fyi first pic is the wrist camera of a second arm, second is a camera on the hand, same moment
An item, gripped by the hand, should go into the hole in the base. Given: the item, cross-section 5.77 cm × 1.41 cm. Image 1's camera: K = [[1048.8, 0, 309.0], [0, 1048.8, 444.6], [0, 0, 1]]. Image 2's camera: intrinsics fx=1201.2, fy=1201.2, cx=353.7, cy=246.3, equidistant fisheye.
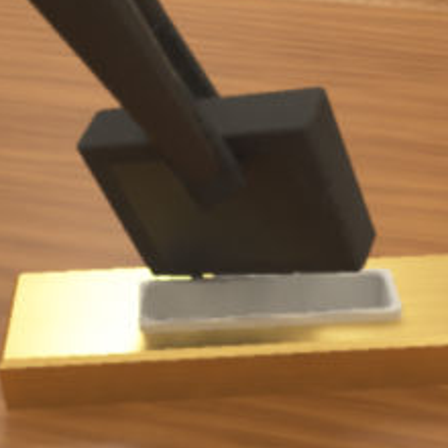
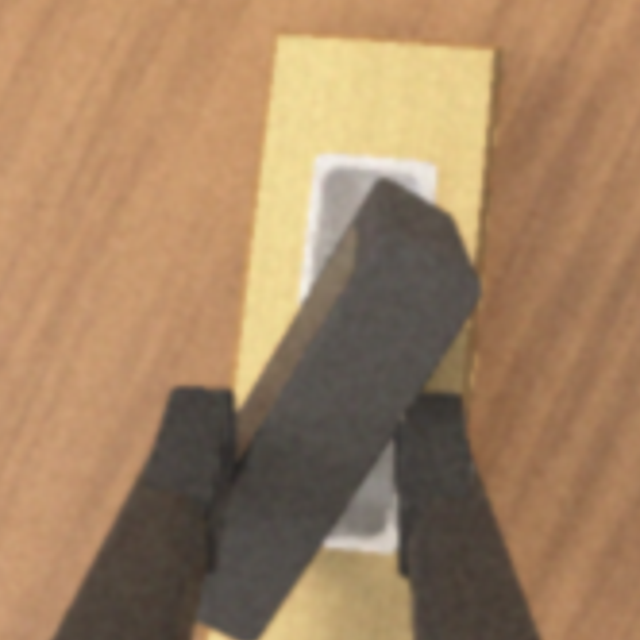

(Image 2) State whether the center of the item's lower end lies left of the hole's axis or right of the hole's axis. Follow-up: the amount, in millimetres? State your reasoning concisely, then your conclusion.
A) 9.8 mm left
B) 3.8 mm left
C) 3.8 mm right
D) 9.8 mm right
Leading end at x=323, y=354, hole at x=355, y=350
Gap along the axis ≈ 8.6 mm
Pushed straight in, it lands at x=331, y=357
Its miss has a component of 23.7 px left
Scale that way ≈ 6.18 px/mm
Offset = 23.7 / 6.18 = 3.8 mm
=> B
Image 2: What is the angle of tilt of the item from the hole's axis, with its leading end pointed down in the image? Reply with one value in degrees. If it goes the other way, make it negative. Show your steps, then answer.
Leading end at x=323, y=354
30 mm back along its center line: x=317, y=424
If it were straight, that would be at x=291, y=342
The difference has a component of 81.7 px down in the image
At about 7.71 px/mm, that's 81.7 / 7.71 = 10.6 mm
Its back end leans asin(10.6 / 30) = 21° that way, so its leading end points up in the image
=> -21
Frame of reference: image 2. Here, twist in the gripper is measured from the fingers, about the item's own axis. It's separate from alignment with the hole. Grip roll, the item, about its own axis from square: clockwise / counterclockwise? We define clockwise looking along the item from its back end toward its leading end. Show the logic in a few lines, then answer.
Across its leading end, its midline runs from x=287, y=334 to x=360, y=375
Square in the fingers, that would run from x=281, y=354 to x=366, y=355
So it's rolled about 29° clockwise
=> clockwise
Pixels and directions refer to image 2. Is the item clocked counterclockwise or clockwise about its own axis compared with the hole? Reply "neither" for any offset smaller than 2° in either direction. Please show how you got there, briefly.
Across its leading end, its midline runs from x=287, y=334 to x=360, y=375
Matched to the hole, that would run from x=281, y=351 to x=365, y=358
So it's rolled about 25° clockwise
=> clockwise
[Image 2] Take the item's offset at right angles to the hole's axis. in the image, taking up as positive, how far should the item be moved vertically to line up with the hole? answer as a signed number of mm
+1.1 mm
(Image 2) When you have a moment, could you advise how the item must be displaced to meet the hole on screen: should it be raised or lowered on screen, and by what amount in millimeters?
Raised, 1.1 mm
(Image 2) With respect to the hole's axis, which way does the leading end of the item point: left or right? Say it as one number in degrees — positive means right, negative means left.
-6
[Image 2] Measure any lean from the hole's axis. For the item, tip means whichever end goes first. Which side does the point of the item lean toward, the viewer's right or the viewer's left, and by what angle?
The viewer's left, 6°
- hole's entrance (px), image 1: x=268, y=294
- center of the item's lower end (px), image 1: x=260, y=256
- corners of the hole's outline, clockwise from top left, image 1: x=146, y=283, x=383, y=271, x=393, y=306, x=145, y=318
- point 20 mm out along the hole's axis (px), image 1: x=267, y=220
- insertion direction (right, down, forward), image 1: [-0.01, 0.76, 0.65]
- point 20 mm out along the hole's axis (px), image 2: x=339, y=343
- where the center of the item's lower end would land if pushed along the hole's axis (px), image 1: x=261, y=286
